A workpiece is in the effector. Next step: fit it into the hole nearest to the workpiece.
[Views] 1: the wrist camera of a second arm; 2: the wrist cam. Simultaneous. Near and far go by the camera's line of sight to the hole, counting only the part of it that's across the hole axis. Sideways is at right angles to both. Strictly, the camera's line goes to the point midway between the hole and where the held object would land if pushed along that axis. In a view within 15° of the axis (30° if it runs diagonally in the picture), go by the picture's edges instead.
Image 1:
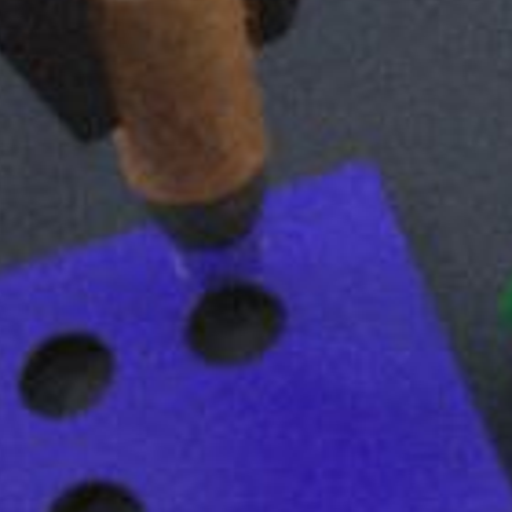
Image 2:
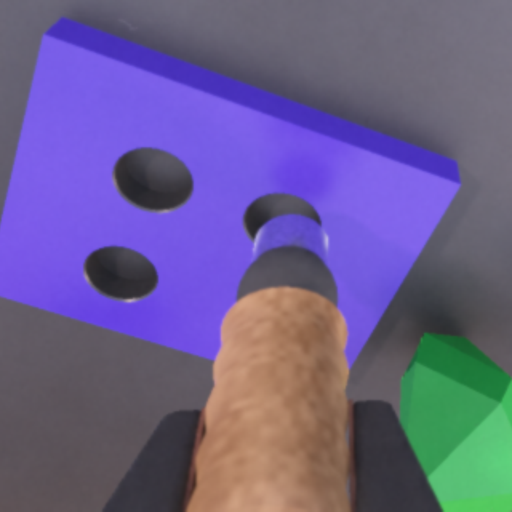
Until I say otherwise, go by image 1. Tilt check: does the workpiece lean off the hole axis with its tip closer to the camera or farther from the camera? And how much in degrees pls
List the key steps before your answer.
If it were straight, the workpiece would be seen about 41° from end-on
It's seen about 44° from end-on
Its back end leans 44 - 41 = 3° farther from the camera, so its tip points closer to the camera
Answer: closer, 3 degrees
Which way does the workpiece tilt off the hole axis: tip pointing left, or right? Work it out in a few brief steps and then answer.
Tip at (222, 255)
50 mm back along its center line: (168, 35)
If it were straight, that would be at (152, 47)
The difference has a component of 18.5 px right
At about 6.49 px/mm, that's 18.5 / 6.49 = 2.9 mm
Its back end leans asin(2.9 / 50) = 3° that way, so its tip points left
Answer: left
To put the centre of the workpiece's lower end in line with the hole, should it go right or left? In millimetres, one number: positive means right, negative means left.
-2.4
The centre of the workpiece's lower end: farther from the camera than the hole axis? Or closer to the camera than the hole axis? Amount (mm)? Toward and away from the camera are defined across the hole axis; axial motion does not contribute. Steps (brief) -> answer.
Image 1: tip at (222, 255), hole at (233, 322)
Image 2: tip at (292, 242), hole at (282, 224)
Let g be the gap along the axis, d the offset away from image 1's camera, and s the offset to the right in image 1
s ≈ 2.4 mm
In image 1 it looks 12.0 mm out along the axis: 0.62 g + 0.79 d - 0.01 s = 12.0
In image 2 it looks 3.5 mm out along the axis: 0.67 g - 0.74 d + 0.09 s = 3.5
Solving: g = 11.6 mm, d = 6.1 mm
Answer: farther, 6.1 mm
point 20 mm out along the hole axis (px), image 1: (208, 255)
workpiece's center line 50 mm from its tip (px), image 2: (274, 452)
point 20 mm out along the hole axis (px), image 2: (270, 285)
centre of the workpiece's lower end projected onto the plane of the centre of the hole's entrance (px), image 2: (297, 209)
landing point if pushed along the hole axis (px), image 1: (236, 294)
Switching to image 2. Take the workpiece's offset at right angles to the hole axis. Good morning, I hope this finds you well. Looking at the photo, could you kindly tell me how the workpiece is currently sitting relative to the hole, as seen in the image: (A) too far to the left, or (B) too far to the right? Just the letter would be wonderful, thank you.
B
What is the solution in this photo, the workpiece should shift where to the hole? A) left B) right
A
